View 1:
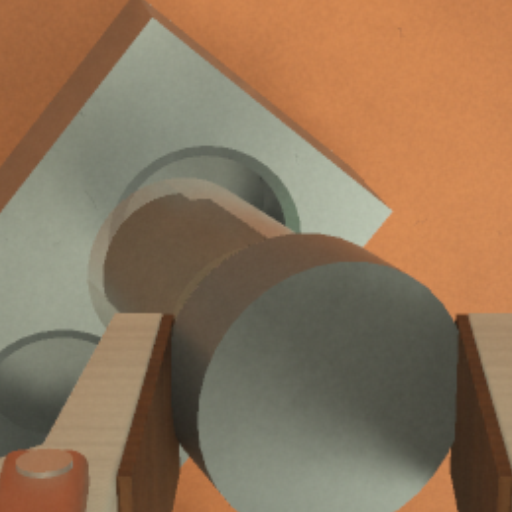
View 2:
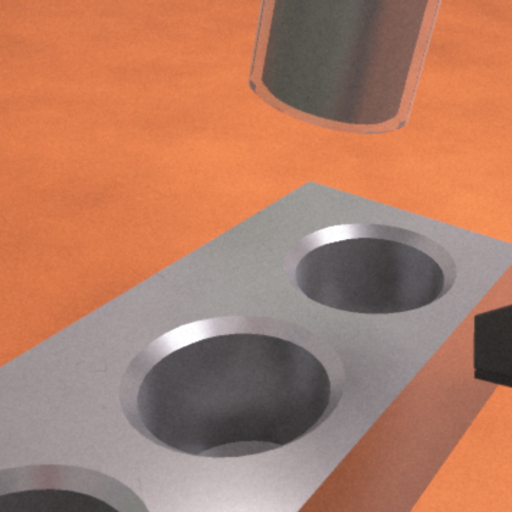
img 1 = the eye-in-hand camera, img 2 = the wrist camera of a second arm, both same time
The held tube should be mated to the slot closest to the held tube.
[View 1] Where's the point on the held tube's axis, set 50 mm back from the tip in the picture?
(316, 385)
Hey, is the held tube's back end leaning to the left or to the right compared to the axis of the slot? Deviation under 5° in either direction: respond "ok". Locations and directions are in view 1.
Right
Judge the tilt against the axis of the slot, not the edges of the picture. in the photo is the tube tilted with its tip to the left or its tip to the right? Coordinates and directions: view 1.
left
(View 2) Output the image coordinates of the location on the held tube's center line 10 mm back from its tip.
(342, 41)
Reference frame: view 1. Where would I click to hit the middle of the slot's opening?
(205, 241)
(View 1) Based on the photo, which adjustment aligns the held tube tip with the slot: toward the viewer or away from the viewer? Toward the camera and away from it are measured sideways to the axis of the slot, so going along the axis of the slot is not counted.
Away
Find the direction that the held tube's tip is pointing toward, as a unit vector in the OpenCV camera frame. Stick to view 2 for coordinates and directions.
[-0.27, 0.84, 0.48]
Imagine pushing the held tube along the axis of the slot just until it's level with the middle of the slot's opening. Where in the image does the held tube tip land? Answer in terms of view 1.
(158, 217)
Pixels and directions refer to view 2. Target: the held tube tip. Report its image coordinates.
(328, 104)
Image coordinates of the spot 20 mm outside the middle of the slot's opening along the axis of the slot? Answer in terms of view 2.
(376, 158)
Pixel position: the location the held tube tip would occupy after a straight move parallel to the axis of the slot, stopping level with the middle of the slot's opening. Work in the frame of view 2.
(326, 254)
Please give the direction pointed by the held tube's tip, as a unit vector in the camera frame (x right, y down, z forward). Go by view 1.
[-0.38, -0.31, 0.87]
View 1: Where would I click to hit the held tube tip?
(176, 268)
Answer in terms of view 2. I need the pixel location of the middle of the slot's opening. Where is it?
(370, 264)
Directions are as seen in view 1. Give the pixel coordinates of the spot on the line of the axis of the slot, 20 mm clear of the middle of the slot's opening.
(222, 278)
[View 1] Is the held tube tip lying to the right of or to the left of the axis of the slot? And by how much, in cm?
Left, 0.54 cm
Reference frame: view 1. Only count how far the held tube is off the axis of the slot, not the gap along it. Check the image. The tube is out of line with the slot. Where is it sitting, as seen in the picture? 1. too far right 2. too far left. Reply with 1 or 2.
2
